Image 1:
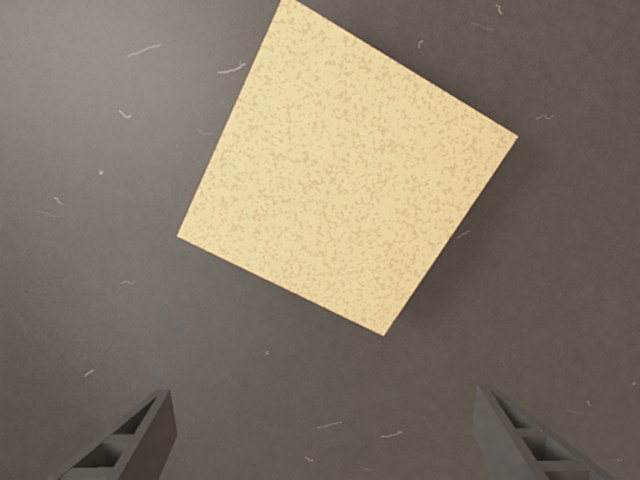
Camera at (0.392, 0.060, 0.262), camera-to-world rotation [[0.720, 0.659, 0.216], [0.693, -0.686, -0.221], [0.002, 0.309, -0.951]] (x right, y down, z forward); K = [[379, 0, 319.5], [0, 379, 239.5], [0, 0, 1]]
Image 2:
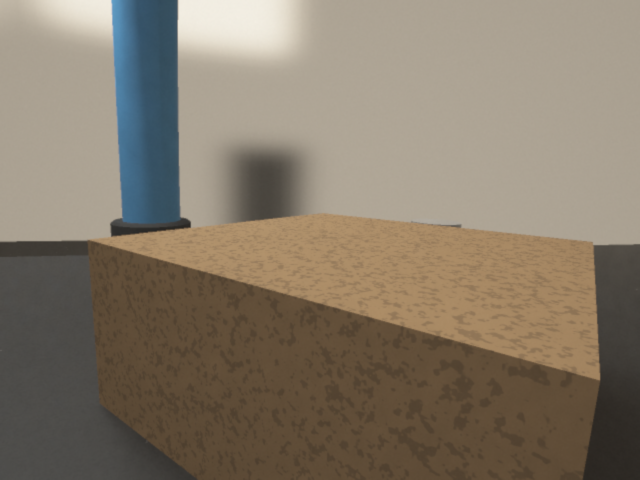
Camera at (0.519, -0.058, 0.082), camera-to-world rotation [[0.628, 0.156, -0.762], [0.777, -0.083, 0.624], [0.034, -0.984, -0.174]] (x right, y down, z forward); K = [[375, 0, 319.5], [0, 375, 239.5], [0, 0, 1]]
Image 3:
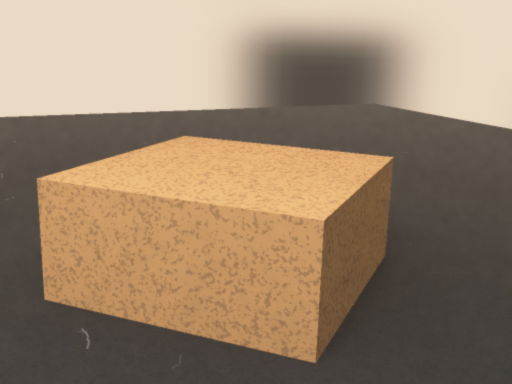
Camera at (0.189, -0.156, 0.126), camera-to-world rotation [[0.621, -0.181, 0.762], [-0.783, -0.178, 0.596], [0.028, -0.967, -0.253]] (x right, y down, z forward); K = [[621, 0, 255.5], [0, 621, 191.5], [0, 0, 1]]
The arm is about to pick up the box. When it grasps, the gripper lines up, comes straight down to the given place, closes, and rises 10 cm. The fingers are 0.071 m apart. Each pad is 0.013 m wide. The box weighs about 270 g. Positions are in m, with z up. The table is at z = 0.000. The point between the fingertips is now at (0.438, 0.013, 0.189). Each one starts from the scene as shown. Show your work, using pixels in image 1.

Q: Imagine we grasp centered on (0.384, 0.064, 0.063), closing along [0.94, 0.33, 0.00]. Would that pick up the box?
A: Open fingertips: (245, 66) and (376, 130)
Their height above the table: 0.063 m
Way in: clear.
Between the pads: nothing. They close 0.004 m short of it.
Answer: No.

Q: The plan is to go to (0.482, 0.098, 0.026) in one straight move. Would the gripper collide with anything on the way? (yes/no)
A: Path of the gripper's tip: (324, 410) to (466, 176)
Height above the table: 0.189 m to 0.026 m
After 0.152 m, a finger hits the box at (390, 185).
Answer: yes
